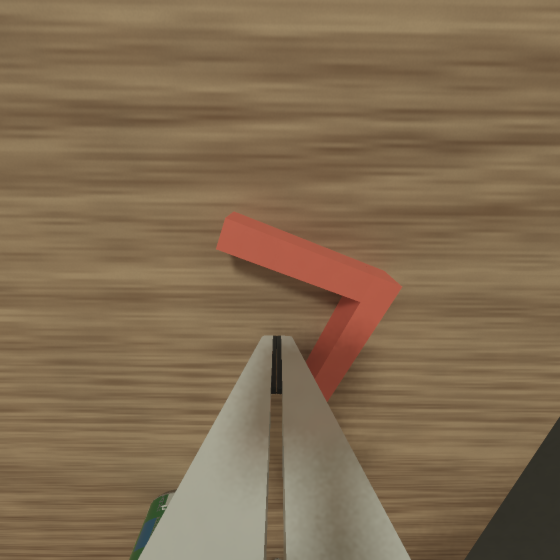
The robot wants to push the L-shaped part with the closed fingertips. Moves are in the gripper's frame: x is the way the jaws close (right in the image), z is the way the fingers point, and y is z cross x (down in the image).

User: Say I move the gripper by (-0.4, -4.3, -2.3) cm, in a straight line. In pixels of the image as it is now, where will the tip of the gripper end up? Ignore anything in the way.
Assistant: (267, 290)

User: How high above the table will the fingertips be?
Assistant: 2.9 cm

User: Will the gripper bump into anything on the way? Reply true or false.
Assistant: false

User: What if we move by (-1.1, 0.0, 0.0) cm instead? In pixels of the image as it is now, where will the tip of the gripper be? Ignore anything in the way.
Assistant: (259, 337)
